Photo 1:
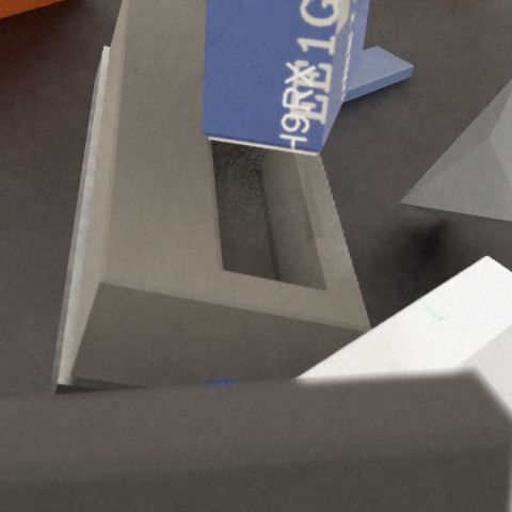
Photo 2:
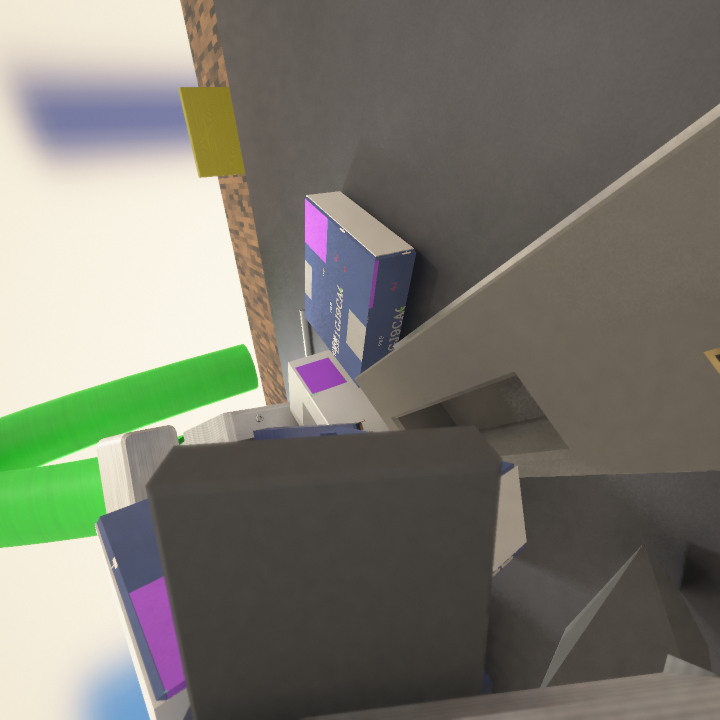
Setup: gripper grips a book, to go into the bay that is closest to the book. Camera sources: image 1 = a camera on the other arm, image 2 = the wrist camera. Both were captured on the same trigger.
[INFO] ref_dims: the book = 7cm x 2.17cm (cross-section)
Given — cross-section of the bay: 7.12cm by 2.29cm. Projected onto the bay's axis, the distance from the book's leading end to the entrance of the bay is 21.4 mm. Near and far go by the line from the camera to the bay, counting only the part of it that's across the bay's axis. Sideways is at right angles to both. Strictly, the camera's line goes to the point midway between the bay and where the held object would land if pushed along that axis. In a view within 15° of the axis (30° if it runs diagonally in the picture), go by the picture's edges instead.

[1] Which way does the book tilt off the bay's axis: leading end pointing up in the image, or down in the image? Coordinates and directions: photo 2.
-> Down

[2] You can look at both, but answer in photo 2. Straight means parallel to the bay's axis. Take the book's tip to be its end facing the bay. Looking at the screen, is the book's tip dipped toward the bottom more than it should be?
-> Yes

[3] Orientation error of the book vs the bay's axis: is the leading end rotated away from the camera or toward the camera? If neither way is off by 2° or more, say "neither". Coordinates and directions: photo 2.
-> Away

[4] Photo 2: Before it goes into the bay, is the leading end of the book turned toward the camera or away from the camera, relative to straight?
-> away

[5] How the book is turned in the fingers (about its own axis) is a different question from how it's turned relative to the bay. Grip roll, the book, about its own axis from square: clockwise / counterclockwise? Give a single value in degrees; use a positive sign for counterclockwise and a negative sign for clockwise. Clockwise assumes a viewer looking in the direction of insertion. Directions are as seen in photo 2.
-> 12.3

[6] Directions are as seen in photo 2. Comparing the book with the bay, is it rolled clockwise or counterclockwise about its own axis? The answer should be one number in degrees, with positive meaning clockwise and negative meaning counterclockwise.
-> 21.5

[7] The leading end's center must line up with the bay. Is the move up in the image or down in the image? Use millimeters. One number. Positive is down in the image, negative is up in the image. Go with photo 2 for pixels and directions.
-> 0.0

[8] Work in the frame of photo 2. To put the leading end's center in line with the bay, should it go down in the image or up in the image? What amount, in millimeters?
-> 0.0 mm

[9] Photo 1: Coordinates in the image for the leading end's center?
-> [295, 95]

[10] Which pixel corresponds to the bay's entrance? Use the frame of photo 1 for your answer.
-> [261, 172]

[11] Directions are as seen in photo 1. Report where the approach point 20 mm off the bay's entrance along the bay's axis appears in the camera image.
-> [293, 101]

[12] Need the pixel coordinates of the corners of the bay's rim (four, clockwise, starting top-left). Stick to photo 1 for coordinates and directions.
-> [208, 85], [286, 108], [331, 286], [225, 265]

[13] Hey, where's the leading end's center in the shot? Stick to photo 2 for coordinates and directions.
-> [416, 472]

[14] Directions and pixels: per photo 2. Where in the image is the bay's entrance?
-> [460, 432]

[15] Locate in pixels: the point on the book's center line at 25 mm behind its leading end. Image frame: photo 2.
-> [353, 506]

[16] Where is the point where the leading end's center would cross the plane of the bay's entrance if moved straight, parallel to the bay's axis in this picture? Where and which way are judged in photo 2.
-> [460, 432]

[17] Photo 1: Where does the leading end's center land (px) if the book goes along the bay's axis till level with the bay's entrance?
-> [261, 172]
